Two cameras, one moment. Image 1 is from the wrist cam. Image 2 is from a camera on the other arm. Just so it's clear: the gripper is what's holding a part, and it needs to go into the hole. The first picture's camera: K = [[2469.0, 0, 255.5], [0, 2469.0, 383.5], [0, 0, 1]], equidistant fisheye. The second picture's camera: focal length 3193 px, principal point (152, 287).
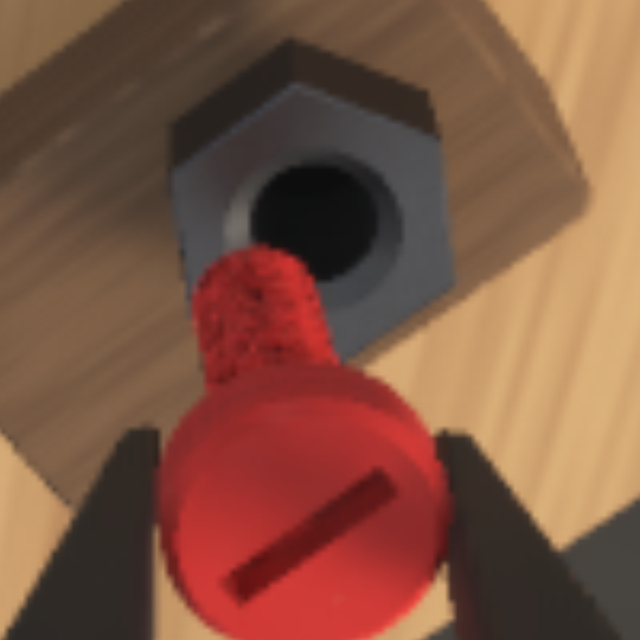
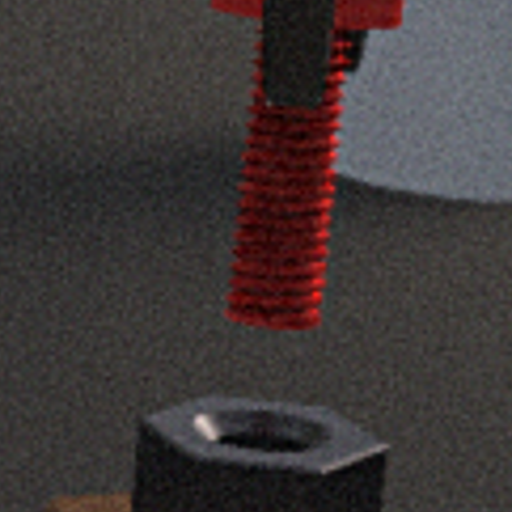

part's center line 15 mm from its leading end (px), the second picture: (287, 174)
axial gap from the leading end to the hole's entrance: 13 mm
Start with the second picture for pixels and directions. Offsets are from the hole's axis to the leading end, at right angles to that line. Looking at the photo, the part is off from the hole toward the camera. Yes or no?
Yes
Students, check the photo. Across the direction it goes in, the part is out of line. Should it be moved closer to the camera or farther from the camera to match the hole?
Farther
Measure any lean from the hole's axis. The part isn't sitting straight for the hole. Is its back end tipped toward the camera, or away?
Away
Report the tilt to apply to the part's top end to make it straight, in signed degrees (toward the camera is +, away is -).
+4°
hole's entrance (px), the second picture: (263, 430)
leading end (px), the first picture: (254, 303)
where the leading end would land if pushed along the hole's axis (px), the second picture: (259, 445)
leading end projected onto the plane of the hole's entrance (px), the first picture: (251, 239)
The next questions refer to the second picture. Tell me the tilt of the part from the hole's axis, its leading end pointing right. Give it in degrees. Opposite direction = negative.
-1
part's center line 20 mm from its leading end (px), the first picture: (281, 416)
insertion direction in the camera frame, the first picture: [-0.02, -0.43, 0.90]
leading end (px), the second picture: (271, 320)
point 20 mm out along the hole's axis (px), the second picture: (281, 243)
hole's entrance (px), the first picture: (314, 232)
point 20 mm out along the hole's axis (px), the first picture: (325, 331)
